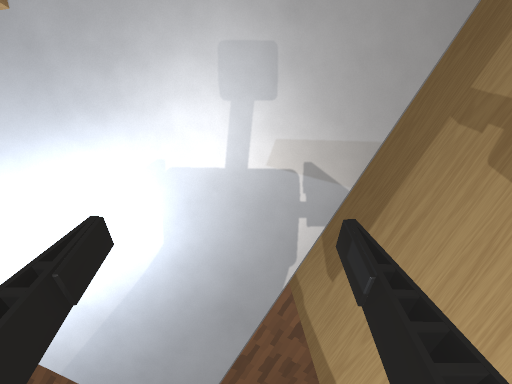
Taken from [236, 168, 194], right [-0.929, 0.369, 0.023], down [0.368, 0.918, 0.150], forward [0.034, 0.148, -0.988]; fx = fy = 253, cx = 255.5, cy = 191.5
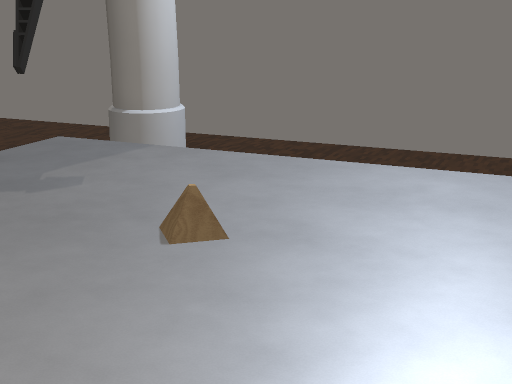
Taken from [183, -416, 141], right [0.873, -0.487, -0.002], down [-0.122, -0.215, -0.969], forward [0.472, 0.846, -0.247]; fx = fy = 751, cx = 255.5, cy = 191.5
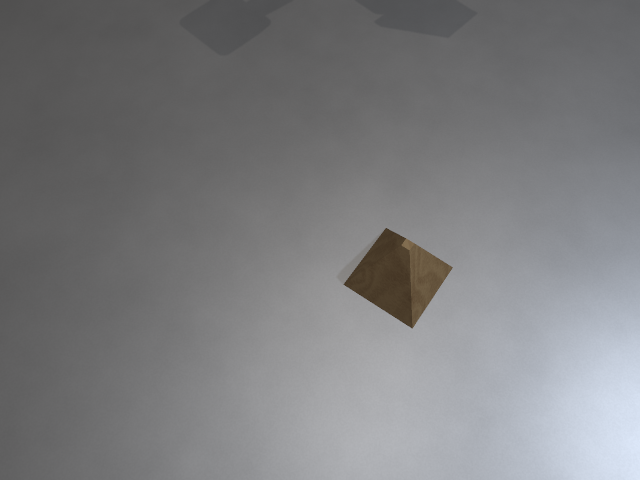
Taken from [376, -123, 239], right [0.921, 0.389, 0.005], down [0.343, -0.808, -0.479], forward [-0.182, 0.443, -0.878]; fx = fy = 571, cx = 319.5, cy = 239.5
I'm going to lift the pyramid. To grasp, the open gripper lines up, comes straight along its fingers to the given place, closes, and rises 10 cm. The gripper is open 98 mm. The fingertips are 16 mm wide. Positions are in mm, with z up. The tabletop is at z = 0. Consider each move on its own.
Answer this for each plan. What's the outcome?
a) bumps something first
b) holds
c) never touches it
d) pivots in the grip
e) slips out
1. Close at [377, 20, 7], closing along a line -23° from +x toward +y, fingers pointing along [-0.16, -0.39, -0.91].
c
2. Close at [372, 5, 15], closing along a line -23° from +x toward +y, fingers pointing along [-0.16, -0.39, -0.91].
e
